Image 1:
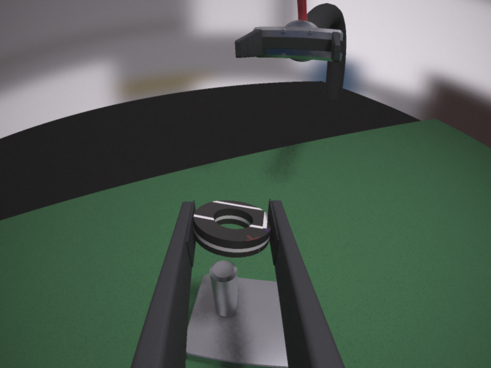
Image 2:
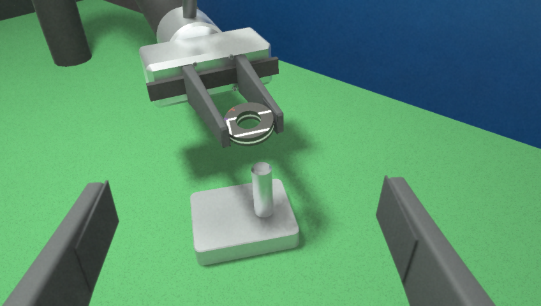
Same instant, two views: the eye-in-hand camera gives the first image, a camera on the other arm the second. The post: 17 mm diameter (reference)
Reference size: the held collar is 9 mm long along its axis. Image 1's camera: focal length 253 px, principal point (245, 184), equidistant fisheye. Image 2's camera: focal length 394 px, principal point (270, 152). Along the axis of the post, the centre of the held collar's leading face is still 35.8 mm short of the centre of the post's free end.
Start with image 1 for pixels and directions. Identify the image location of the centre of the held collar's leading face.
(231, 233)

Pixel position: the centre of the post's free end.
(223, 268)

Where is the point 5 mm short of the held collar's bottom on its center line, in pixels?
(232, 225)

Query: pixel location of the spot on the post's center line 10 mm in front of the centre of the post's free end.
(222, 258)

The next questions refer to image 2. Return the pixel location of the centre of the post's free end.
(261, 166)

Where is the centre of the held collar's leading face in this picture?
(249, 128)

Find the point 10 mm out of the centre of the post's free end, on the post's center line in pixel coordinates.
(260, 156)

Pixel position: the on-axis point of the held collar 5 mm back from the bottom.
(248, 123)

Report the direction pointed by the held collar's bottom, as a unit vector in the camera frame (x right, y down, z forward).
[0.07, 0.64, 0.77]

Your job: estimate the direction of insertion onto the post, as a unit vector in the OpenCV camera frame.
[0.04, 0.80, 0.60]

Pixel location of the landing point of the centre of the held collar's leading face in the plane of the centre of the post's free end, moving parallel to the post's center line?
(252, 164)

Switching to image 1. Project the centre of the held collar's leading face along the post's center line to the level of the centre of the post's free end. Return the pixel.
(232, 275)

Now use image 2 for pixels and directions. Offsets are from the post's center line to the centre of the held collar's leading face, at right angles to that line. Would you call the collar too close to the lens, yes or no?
No

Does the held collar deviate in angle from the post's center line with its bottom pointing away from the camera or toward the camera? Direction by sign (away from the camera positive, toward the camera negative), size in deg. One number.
13

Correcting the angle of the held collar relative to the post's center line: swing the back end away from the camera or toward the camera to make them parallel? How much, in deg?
Away, 13 degrees

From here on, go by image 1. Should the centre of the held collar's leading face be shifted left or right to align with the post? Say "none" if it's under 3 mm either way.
Left

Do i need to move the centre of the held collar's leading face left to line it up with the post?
Yes
